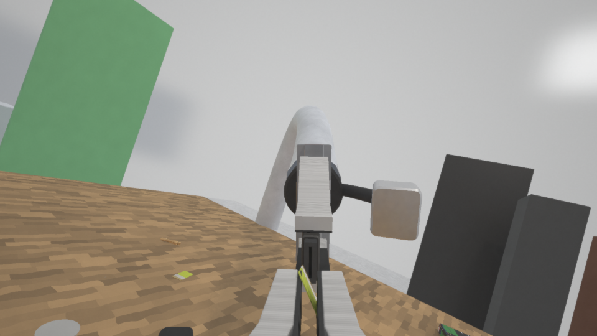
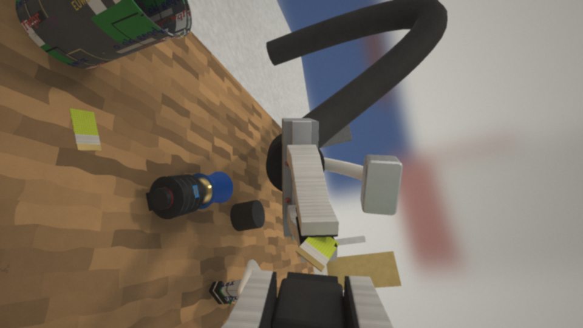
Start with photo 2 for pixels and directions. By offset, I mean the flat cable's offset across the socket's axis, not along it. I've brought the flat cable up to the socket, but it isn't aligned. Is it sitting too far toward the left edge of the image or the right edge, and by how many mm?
The left edge, 2.4 mm
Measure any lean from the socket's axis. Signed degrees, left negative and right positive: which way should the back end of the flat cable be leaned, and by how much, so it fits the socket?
-19°
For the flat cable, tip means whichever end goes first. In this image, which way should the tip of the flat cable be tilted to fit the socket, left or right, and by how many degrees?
Right, 19 degrees
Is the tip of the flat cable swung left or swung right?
It's swung left.
